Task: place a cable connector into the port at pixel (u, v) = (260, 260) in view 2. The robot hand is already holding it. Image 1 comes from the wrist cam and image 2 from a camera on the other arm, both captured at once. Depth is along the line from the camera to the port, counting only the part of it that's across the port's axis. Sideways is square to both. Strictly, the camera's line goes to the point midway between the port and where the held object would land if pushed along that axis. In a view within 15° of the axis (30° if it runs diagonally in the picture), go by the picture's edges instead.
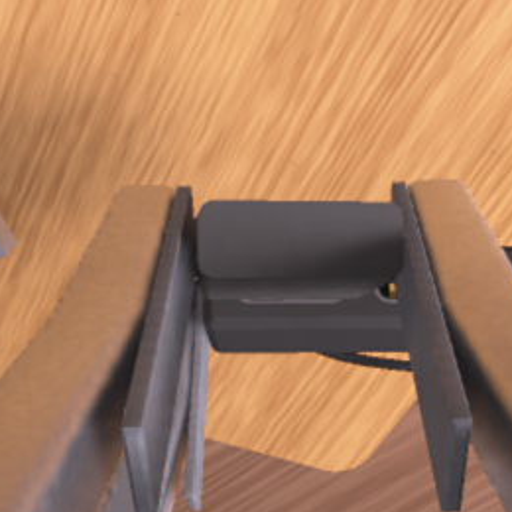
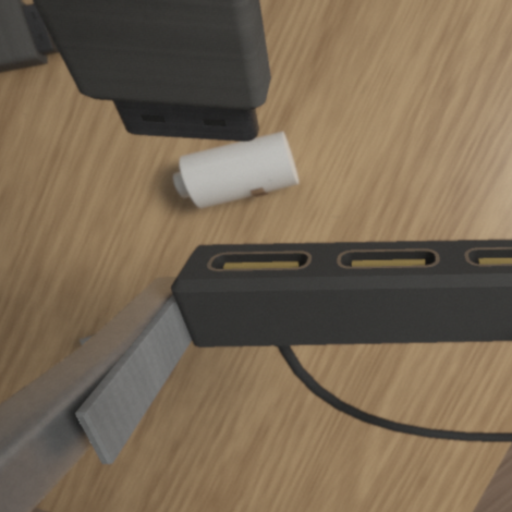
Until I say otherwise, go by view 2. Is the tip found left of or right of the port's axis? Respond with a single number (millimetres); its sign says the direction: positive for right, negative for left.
-4.8

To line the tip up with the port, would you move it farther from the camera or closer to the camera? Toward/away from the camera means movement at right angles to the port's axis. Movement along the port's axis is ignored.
farther

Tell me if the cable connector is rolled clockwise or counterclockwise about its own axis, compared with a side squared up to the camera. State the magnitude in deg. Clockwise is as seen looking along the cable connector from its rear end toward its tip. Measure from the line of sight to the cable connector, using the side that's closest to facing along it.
clockwise, 22°

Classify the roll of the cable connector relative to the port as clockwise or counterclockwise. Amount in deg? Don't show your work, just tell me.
counterclockwise, 1°

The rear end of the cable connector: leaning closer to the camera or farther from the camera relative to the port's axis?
closer
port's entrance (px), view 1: [291, 286]
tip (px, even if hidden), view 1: [278, 273]
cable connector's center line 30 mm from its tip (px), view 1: [296, 246]
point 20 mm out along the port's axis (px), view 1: [289, 239]
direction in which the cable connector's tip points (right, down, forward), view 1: [-0.11, 0.10, 0.99]
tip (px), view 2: [194, 129]
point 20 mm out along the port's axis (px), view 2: [235, 162]
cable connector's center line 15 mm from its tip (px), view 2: [157, 15]
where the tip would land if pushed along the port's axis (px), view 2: [240, 289]
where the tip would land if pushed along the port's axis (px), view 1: [282, 335]
